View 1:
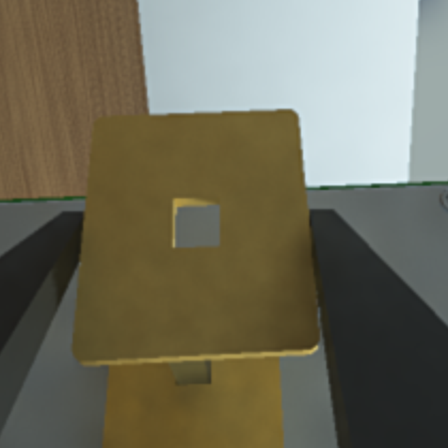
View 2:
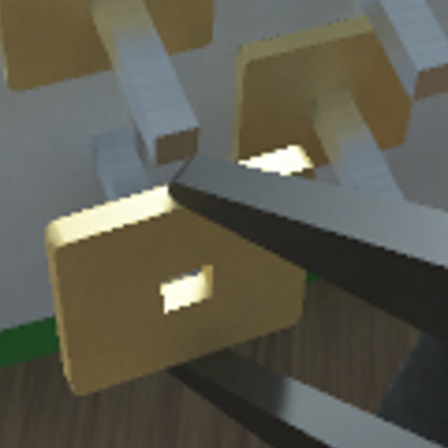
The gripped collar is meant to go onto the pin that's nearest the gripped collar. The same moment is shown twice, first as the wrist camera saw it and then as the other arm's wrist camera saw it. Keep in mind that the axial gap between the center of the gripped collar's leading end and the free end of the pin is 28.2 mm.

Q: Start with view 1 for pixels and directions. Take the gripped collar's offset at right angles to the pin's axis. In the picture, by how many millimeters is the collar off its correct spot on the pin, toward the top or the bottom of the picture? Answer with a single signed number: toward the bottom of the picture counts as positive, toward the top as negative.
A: -9.7 mm

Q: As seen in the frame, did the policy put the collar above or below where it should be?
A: Above

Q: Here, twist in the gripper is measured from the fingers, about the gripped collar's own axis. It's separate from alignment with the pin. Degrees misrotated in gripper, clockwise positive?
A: -3°

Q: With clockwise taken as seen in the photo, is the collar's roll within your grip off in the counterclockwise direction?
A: Yes

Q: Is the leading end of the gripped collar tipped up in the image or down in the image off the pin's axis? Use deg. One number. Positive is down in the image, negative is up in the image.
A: -3

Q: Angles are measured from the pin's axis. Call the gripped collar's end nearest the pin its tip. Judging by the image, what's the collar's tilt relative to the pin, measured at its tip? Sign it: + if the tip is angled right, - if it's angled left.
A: -2°

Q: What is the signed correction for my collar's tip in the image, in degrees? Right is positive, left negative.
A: 2°

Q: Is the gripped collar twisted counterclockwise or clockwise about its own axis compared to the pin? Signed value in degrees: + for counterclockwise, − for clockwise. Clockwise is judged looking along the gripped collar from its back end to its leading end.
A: 1

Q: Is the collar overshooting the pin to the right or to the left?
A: right

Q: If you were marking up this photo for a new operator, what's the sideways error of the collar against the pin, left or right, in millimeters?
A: Right, 5.2 mm

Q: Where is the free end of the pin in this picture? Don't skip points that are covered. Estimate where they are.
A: (180, 323)

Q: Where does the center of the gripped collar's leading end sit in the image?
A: (197, 229)

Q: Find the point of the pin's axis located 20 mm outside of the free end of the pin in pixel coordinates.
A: (171, 296)

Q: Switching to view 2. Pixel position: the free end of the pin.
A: (177, 147)

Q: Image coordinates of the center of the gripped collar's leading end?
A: (177, 265)

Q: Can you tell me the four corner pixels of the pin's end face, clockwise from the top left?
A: (155, 137), (199, 126), (198, 156), (155, 167)

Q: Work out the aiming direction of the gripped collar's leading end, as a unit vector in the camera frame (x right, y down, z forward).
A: [-0.38, -0.79, 0.48]

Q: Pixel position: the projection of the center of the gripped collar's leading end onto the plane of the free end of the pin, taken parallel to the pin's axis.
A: (125, 139)

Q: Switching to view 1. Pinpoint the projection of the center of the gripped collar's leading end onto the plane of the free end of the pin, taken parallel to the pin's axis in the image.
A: (206, 272)

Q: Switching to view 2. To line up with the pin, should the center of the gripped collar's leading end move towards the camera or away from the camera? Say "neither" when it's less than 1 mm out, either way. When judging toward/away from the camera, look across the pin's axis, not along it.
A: away

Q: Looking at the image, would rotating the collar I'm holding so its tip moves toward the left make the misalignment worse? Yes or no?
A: Yes

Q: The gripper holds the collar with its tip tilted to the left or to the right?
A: The tip is tilted to the left.
